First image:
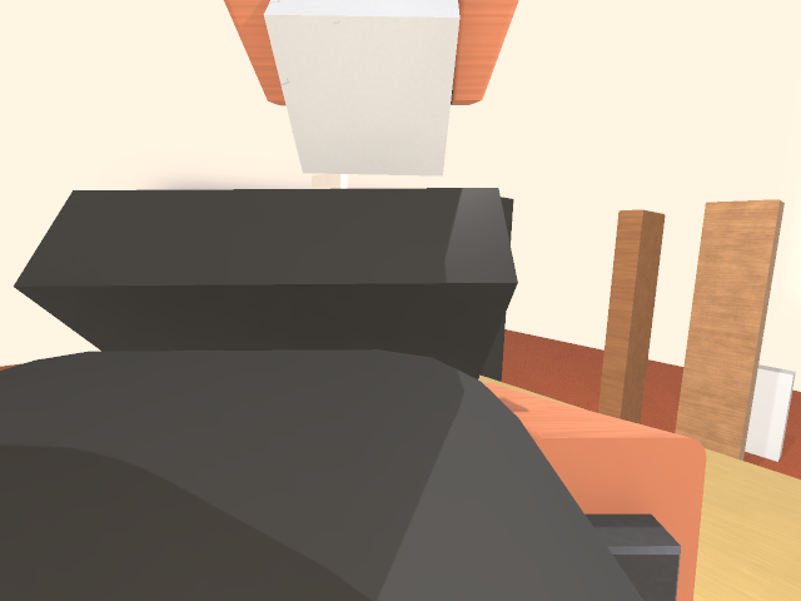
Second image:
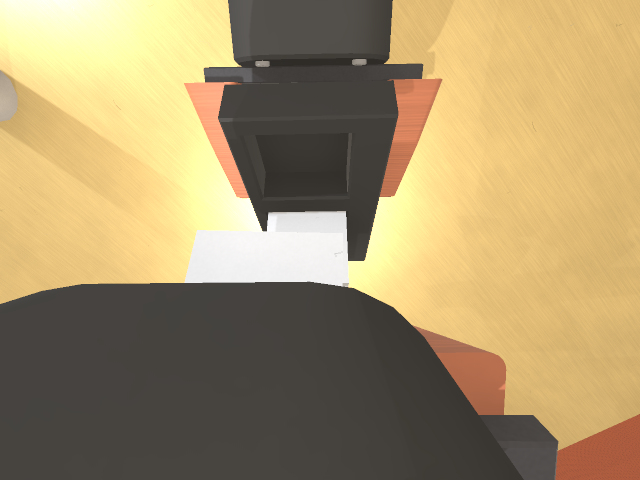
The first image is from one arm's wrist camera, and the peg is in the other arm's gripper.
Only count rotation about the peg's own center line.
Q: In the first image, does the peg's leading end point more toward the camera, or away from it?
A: toward
